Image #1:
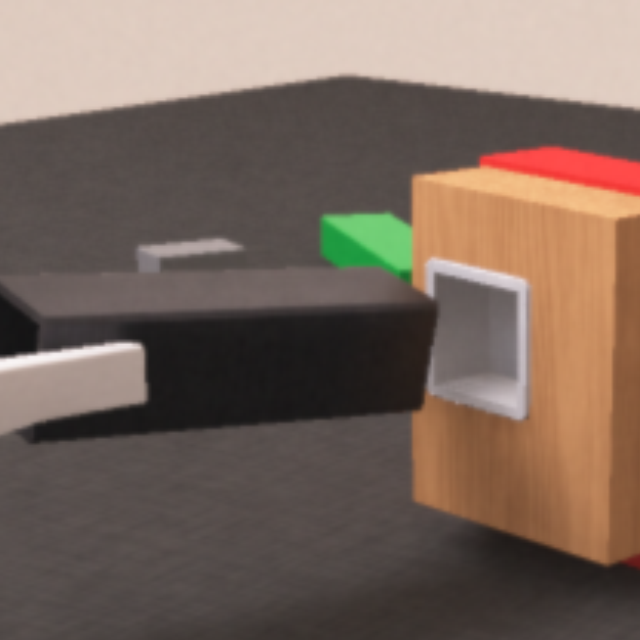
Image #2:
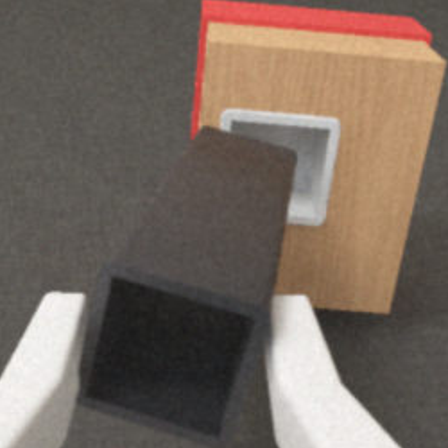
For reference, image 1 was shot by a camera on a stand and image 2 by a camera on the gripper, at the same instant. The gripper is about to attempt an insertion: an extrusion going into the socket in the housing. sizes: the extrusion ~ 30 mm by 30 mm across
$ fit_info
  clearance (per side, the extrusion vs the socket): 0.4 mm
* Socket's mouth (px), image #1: [475, 339]
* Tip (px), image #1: [398, 338]
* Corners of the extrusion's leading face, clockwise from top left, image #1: [376, 264], [440, 302], [422, 414], [359, 372]
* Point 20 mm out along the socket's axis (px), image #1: [416, 352]
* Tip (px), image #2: [236, 184]
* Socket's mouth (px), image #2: [274, 170]
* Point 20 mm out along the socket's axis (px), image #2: [279, 197]
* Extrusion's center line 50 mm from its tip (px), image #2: [211, 248]
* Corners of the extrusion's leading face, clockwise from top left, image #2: [200, 123], [299, 151], [271, 243], [177, 215]
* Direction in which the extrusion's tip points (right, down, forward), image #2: [0.17, -0.32, 0.93]
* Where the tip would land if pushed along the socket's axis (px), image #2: [235, 165]
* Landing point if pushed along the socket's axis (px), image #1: [441, 329]
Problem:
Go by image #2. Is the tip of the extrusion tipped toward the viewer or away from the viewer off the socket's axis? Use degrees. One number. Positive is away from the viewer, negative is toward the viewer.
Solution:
+7
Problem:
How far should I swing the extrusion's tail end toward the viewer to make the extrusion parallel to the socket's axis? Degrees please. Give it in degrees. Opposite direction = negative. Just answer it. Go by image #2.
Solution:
-7
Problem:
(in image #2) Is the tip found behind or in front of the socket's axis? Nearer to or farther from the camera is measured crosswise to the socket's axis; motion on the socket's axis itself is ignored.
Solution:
In front
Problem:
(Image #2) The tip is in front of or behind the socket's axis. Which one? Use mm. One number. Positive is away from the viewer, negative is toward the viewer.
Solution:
-3.4
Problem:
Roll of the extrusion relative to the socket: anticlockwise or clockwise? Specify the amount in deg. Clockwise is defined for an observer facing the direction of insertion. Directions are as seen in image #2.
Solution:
Clockwise, 8 deg
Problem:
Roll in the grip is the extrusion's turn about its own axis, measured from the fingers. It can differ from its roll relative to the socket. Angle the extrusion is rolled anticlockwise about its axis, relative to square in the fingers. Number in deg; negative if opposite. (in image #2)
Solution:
-13
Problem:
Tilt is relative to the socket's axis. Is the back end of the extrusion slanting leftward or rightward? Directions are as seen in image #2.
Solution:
It slants leftward.
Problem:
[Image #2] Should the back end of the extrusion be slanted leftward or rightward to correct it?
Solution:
It should be slanted rightward.
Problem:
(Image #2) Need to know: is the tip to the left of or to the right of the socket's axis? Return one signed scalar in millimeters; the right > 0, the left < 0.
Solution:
-12.0
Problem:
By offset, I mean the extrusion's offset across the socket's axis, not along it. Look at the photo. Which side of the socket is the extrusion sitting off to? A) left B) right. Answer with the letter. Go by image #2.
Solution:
A
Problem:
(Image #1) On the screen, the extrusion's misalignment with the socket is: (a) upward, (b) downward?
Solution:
(a) upward
